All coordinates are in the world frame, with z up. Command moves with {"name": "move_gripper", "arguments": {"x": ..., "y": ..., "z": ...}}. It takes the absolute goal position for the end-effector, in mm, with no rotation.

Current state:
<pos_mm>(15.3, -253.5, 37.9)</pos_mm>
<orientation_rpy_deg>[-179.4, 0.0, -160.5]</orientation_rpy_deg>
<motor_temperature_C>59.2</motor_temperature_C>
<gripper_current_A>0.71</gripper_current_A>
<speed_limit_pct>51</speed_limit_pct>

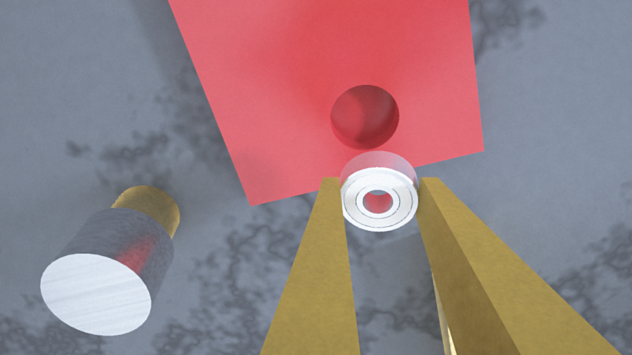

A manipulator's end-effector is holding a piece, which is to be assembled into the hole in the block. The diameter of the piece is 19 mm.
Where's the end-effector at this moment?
(15.3, -253.5, 37.9)
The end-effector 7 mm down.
{"name": "move_gripper", "arguments": {"x": 15.3, "y": -253.5, "z": 30.9}}
